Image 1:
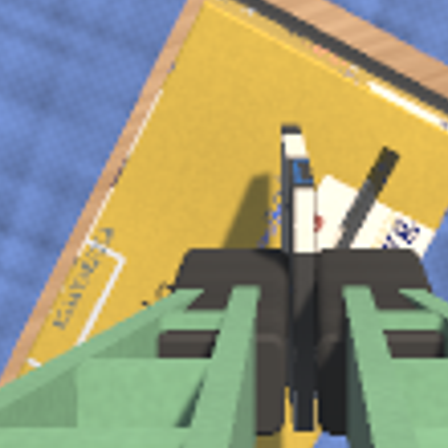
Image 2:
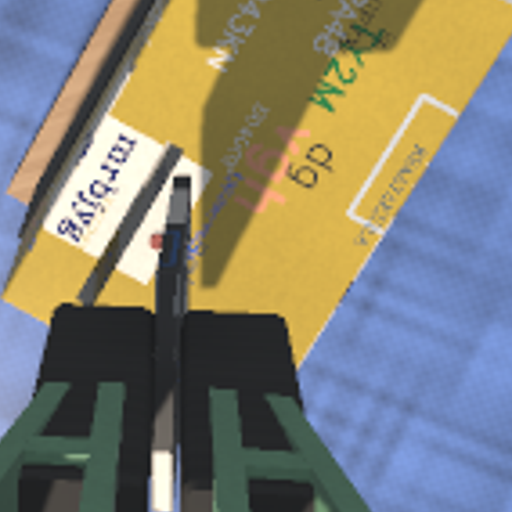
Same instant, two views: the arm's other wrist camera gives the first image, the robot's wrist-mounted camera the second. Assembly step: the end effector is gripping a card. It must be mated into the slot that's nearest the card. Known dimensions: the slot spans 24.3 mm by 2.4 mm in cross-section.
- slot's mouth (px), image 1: x=344, y=237
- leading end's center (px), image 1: x=290, y=226
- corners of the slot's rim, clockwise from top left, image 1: x=383, y=145, x=401, y=154, x=306, y=326, x=289, y=317
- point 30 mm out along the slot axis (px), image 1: x=351, y=306
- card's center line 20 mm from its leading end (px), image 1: x=298, y=276
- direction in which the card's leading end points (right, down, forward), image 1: [-0.05, -0.30, 0.95]
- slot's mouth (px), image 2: x=129, y=225
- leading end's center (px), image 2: x=180, y=271
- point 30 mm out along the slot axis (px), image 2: x=118, y=331
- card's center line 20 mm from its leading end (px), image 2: x=171, y=340
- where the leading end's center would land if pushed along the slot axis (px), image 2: x=180, y=250
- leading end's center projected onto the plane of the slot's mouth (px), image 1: x=291, y=214
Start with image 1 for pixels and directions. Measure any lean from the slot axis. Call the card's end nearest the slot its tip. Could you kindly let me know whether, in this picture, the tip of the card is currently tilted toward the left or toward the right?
The tip is tilted toward the left.
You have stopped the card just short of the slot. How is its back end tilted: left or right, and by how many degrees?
Right, 3°
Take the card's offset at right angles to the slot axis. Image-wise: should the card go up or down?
Down
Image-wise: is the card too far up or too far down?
Too far up
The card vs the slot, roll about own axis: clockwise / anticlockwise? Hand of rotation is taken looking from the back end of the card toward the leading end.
anticlockwise
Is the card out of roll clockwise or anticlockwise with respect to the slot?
anticlockwise
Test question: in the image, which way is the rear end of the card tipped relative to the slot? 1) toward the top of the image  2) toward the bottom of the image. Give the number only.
2
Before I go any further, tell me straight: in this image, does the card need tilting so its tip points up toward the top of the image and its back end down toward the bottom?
No
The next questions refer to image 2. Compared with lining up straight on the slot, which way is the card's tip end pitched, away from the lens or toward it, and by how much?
Away from the lens, 2°
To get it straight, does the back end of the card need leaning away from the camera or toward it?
Away from the camera
